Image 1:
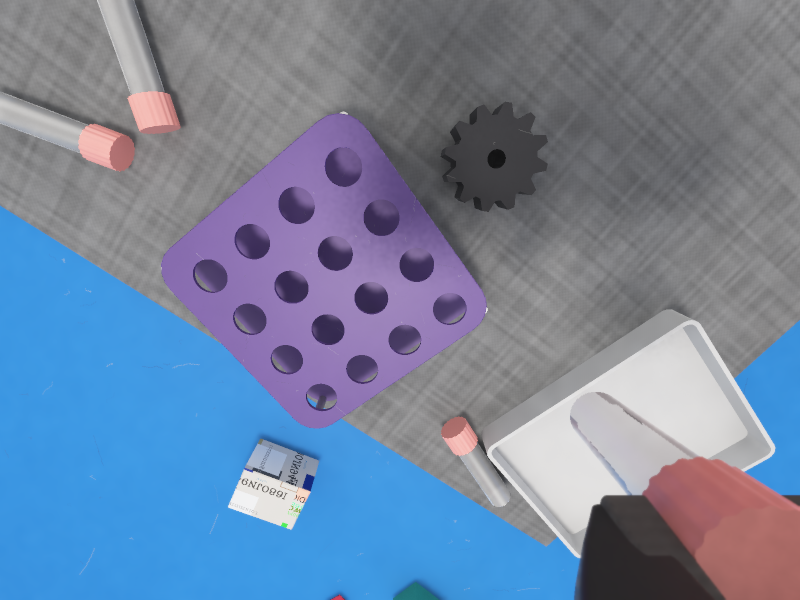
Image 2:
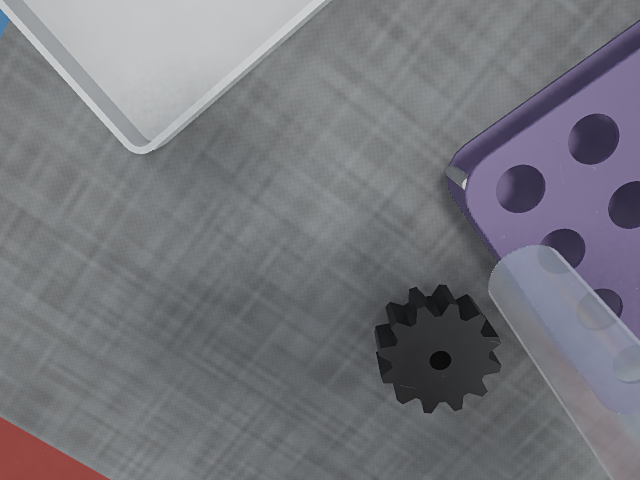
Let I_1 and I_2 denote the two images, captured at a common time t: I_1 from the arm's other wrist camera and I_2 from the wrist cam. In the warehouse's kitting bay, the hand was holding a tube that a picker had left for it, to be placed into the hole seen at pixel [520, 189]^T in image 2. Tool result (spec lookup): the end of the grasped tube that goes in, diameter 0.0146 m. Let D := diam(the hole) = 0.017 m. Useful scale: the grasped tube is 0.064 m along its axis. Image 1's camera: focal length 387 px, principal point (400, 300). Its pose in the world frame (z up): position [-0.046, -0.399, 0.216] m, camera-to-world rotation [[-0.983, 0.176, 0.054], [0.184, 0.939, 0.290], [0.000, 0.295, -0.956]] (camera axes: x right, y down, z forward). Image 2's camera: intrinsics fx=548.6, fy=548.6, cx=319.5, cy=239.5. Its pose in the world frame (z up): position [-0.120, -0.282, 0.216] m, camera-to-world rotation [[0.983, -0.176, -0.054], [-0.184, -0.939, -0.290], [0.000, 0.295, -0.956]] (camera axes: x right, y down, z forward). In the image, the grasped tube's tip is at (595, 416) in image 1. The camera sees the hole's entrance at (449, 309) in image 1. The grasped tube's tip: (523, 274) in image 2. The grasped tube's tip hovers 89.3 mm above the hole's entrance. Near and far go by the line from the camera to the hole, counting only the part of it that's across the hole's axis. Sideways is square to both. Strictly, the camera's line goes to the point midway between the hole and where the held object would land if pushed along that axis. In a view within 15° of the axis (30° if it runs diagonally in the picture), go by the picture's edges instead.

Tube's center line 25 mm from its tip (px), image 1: (634, 451)
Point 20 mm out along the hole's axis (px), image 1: (455, 323)
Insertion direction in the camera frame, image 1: [0.00, -0.29, 0.96]
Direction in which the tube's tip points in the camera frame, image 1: [0.16, -0.01, 0.99]
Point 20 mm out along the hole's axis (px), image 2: (543, 202)
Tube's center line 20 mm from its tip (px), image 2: (582, 350)
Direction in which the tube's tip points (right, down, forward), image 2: [-0.16, -0.54, 0.82]
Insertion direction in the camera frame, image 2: [0.00, -0.29, 0.96]
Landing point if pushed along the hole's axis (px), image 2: (431, 182)
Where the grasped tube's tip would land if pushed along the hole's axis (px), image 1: (510, 313)
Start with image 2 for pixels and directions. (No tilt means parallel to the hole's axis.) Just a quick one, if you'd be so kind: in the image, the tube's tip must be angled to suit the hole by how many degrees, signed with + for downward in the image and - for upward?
+16°
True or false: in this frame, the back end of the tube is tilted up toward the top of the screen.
False
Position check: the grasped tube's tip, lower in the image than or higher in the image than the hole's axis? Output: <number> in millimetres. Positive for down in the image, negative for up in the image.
-2.5
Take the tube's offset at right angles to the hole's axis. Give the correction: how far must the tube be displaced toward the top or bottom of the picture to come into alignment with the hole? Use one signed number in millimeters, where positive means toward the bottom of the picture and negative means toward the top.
+2.5 mm
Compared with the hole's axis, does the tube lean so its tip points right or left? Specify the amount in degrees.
9° left
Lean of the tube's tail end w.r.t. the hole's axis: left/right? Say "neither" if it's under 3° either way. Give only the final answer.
Right
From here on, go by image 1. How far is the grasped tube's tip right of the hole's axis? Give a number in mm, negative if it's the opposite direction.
24.7
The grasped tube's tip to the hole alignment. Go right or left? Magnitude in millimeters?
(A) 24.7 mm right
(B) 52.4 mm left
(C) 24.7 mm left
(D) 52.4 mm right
C
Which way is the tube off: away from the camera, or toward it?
away
